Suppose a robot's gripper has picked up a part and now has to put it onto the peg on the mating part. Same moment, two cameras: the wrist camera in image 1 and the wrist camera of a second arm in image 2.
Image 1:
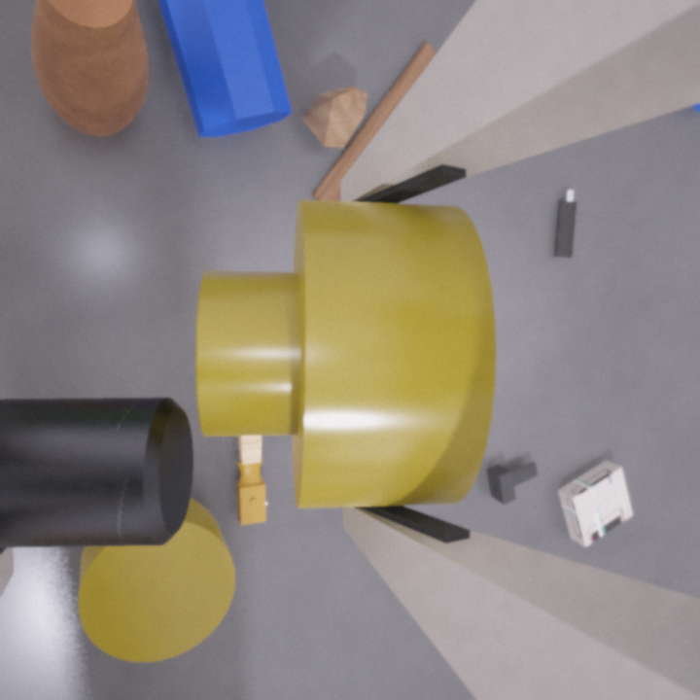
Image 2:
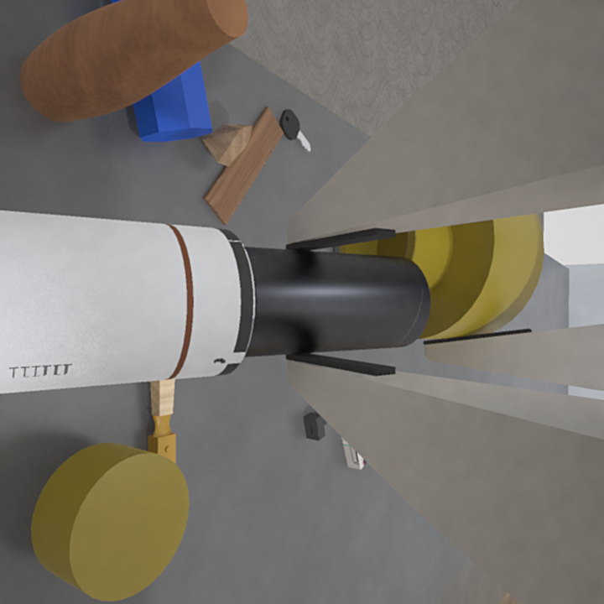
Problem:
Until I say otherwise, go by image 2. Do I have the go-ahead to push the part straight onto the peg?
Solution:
No. Tilt the part's tail end 3 degrees up in the image and 6 degrees toward the camera, pivoting on its leading end. Shift the part 16.5 mm down in the image and 15.5 mm toward the camera. Then slide it straight on.
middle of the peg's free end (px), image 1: [177, 469]
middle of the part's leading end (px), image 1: [205, 353]
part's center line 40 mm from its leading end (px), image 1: [412, 354]
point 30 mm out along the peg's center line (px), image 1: [353, 467]
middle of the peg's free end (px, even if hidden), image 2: [401, 301]
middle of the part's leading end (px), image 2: [374, 243]
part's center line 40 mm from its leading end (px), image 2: [453, 255]
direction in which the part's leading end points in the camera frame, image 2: [-0.78, -0.04, -0.63]
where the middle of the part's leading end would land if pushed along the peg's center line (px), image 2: [368, 242]
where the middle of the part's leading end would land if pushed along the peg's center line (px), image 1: [193, 353]

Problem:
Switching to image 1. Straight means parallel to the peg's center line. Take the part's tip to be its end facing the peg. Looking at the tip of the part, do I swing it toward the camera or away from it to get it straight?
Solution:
Away

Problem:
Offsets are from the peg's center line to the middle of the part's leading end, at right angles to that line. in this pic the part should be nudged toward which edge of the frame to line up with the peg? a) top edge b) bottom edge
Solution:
b
